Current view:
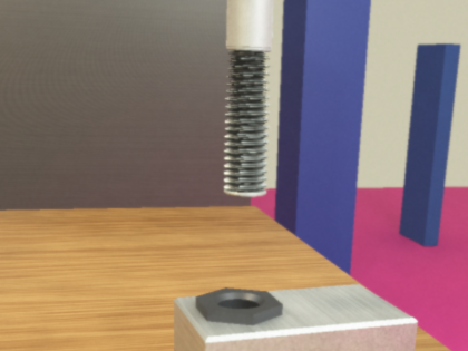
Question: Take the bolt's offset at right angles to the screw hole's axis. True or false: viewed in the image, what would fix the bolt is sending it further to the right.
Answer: False
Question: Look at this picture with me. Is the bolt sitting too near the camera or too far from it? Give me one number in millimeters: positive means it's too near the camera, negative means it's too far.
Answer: +4.2 mm
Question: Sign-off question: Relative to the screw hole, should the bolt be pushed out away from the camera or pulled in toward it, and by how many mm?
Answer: Out away from the camera, 4.2 mm
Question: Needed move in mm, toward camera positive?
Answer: -4.2 mm
